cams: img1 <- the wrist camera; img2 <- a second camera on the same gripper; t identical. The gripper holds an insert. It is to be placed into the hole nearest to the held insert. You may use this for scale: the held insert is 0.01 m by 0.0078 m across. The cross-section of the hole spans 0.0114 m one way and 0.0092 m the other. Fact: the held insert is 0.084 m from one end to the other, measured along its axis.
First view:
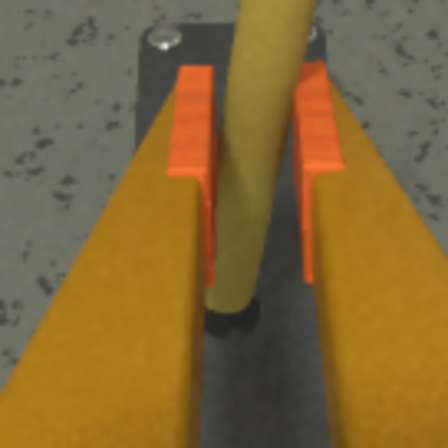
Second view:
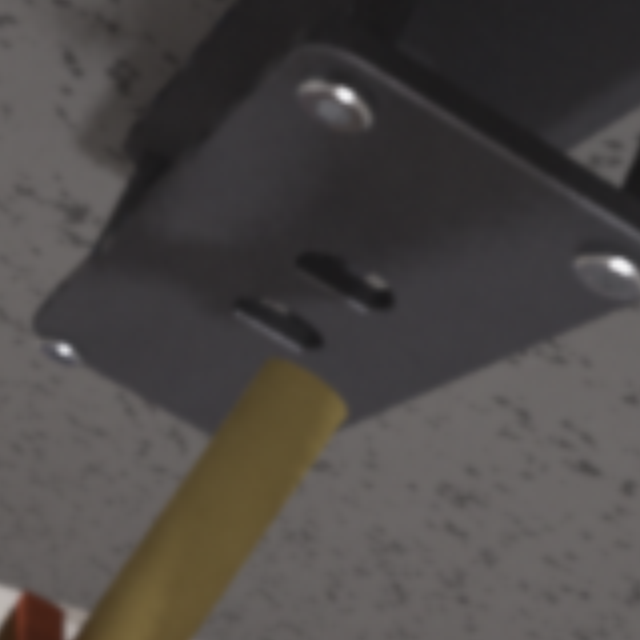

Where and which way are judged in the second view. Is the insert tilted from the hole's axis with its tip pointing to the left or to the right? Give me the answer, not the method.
right
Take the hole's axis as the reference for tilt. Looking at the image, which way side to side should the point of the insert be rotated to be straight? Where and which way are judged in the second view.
Left
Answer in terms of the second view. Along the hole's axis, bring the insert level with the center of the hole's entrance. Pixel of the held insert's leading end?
(359, 276)
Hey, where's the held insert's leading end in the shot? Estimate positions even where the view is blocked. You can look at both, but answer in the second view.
(306, 388)
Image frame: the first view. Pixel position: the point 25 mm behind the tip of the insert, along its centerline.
(241, 197)
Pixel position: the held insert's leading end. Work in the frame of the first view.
(224, 289)
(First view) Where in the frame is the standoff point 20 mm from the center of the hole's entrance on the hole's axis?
(224, 250)
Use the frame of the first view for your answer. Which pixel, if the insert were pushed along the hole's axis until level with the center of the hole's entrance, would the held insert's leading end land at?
(227, 328)
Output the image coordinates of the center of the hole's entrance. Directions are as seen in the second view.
(344, 283)
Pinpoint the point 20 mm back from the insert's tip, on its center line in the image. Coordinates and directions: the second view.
(197, 544)
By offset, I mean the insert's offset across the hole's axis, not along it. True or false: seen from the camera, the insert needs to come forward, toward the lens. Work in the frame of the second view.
False
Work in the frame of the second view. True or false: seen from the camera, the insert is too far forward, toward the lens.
True
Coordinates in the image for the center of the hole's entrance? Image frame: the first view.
(229, 311)
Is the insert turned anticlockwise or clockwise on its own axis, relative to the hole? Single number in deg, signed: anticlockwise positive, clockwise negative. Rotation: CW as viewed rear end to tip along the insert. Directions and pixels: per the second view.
0.0
